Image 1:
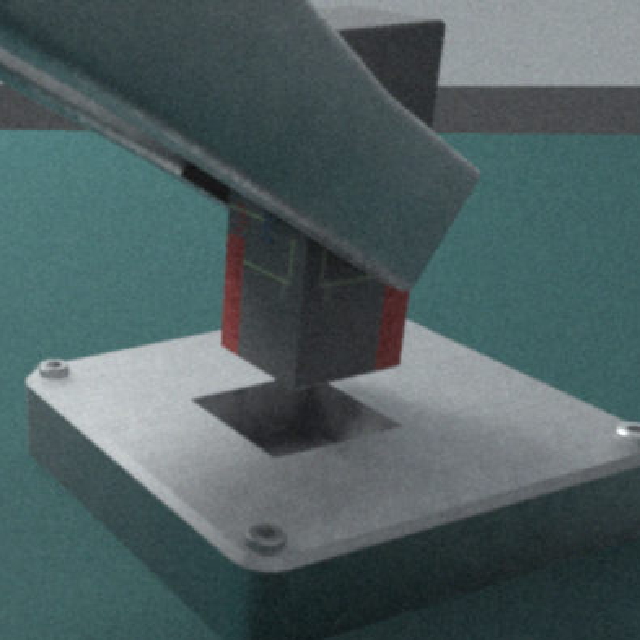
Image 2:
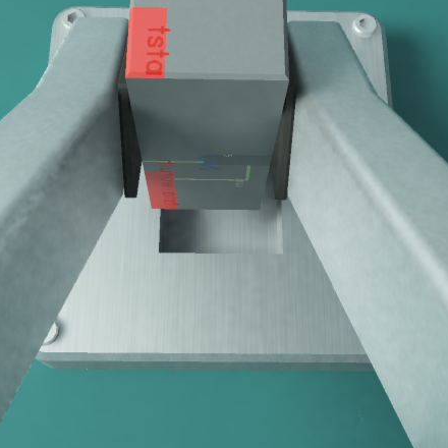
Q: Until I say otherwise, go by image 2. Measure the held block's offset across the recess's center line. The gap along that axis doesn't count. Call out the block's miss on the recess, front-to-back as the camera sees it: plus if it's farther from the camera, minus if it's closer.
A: +5 mm
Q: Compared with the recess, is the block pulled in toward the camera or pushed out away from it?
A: Pushed out
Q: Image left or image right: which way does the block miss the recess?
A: Image left
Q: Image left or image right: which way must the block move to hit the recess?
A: Image right
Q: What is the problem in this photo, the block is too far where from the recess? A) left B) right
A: A
